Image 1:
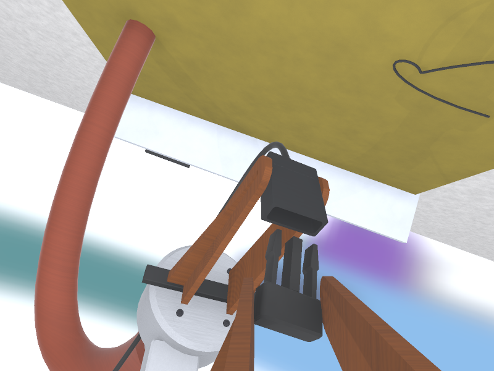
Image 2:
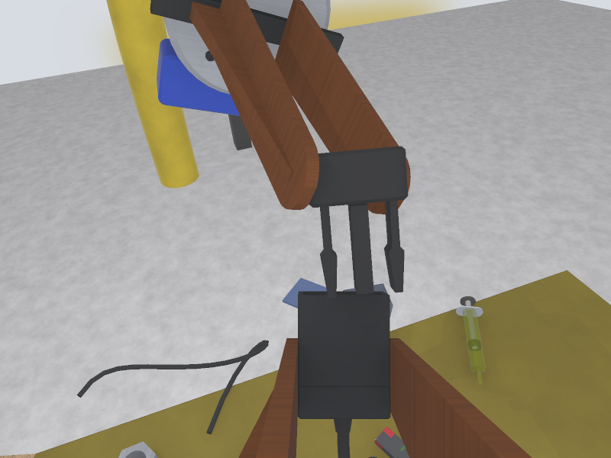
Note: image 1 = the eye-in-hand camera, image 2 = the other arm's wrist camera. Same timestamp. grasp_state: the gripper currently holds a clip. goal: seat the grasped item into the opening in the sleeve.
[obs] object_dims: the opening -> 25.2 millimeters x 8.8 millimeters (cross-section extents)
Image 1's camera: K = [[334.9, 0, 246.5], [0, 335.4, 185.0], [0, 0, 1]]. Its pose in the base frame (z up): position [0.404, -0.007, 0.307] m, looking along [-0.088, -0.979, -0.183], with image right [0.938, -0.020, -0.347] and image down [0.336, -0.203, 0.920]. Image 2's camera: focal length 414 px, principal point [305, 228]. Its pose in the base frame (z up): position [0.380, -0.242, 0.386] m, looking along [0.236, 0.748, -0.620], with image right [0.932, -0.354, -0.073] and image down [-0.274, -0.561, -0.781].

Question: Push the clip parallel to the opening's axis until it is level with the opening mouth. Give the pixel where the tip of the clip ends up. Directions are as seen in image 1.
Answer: [293, 237]
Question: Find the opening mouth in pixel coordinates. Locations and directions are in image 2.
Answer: [342, 293]
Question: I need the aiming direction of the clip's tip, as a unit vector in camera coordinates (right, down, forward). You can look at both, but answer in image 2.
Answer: [0.09, 0.99, 0.12]
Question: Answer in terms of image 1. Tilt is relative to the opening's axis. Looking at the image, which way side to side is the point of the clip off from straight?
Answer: Right
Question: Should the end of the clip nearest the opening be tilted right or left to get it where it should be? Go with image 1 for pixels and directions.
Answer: left
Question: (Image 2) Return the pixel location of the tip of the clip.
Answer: [364, 291]
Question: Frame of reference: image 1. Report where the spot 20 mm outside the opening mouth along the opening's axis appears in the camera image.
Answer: [299, 257]
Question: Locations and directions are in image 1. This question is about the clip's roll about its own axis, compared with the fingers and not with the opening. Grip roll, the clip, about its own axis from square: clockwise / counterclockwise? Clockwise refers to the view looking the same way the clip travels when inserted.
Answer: clockwise
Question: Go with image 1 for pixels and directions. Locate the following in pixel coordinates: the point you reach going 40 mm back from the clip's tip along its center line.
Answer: [287, 327]
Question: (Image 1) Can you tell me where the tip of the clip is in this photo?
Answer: [293, 240]
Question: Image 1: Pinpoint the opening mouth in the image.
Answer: [294, 220]
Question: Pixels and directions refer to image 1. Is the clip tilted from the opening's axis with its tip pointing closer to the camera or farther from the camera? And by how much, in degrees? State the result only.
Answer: closer, 5°
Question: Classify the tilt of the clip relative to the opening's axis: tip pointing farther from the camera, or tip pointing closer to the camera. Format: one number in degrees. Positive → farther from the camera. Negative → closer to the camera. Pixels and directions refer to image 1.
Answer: -5
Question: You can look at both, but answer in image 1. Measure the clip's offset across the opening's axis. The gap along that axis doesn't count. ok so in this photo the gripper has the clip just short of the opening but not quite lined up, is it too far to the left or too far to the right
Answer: too far to the left
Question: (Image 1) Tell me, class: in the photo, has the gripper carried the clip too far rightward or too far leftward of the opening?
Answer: It has carried it too far leftward.
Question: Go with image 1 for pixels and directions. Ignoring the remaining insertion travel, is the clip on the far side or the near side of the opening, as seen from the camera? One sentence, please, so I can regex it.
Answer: It is on the far side.
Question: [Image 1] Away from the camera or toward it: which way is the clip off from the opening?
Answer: away
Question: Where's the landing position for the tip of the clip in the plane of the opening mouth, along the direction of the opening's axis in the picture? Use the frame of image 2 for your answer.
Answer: [364, 297]
